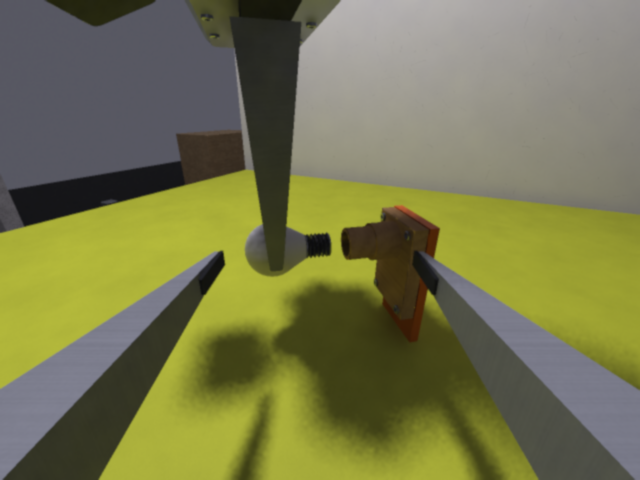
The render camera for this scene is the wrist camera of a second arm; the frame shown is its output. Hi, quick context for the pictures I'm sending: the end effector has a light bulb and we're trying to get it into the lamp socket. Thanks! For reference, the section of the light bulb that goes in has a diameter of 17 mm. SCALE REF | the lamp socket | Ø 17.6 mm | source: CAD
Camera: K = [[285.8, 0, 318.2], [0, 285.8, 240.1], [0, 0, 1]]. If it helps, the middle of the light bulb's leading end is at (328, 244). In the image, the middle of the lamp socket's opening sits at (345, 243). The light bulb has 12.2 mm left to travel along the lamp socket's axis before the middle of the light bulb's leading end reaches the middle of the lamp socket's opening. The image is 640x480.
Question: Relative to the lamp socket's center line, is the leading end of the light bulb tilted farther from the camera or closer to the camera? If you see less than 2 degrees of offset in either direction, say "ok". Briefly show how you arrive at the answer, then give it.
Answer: If it were straight, the light bulb would be seen about 76° from end-on
It's seen about 76° from end-on
Its back end leans 76 - 76 = 0°
Answer: ok

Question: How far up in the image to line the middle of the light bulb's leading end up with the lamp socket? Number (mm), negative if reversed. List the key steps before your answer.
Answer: Leading end at (328, 244), lamp socket at (345, 243)
Gap along the axis ≈ 12.2 mm
Pushed straight in, it lands at (345, 242)
Its miss has a component of 1.3 px up in the image
Scale that way ≈ 1.44 px/mm
Offset = 1.3 / 1.44 = 0.9 mm
Answer: -0.9

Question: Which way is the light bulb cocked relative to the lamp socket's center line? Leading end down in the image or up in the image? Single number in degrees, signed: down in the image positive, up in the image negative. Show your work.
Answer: Leading end at (328, 244)
50 mm back along its center line: (254, 251)
If it were straight, that would be at (254, 251)
The difference has a component of 0.0 px down in the image
At about 1.54 px/mm, that's 0.0 / 1.54 = 0.0 mm
Its back end leans asin(0.0 / 50) = 0° that way
Answer: 0

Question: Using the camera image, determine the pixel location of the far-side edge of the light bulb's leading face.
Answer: (326, 244)

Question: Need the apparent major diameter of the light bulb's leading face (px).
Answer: 22 px

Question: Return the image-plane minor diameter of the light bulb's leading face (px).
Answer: 5 px

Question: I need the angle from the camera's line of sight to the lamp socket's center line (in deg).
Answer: 72 degrees

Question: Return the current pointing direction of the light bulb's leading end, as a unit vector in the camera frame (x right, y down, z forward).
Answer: [0.97, -0.09, 0.21]

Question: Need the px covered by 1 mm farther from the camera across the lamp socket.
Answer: 0.4

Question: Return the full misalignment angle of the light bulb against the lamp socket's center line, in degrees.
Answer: 0 degrees

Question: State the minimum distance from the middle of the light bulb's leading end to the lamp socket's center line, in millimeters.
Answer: 1.1 mm
